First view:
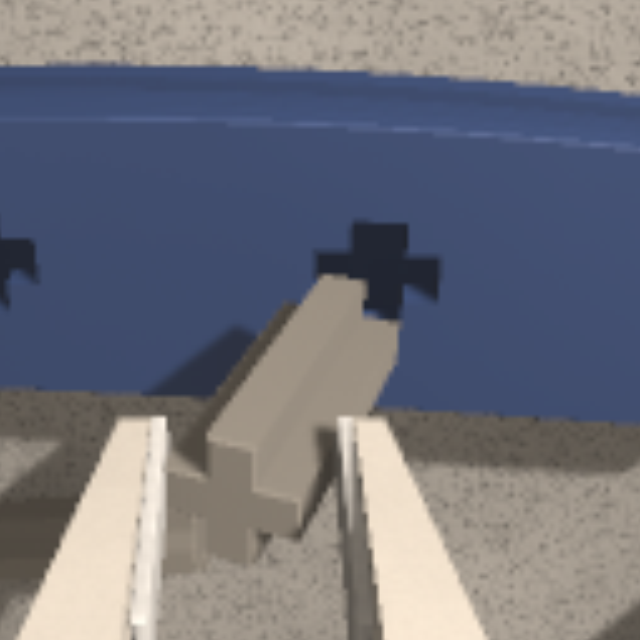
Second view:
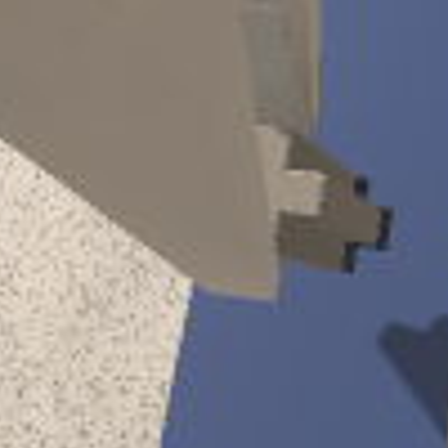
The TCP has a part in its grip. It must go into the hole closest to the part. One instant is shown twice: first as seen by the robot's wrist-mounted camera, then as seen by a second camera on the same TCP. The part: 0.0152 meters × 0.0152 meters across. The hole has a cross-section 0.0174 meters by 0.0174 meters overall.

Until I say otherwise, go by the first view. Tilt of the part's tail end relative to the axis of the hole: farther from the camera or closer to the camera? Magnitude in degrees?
8 degrees closer
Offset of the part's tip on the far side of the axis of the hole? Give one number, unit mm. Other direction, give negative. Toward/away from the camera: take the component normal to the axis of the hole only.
0
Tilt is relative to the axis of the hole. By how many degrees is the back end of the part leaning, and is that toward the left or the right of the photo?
15°, toward the left.
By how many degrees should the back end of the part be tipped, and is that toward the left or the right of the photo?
15°, toward the right.
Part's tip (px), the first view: [341, 329]
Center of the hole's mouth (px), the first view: [376, 277]
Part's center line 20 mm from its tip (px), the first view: [292, 407]
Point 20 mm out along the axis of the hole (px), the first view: [375, 367]
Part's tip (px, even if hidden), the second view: [332, 221]
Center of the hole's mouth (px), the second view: [339, 222]
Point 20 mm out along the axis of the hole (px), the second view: [336, 178]
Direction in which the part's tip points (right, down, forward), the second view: [0.10, 0.01, 0.99]
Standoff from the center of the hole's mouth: 13 mm
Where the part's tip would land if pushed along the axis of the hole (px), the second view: [334, 246]
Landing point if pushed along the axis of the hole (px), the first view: [344, 274]
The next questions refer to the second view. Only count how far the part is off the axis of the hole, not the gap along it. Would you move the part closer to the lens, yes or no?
No
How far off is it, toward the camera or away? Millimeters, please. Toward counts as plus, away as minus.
+4 mm
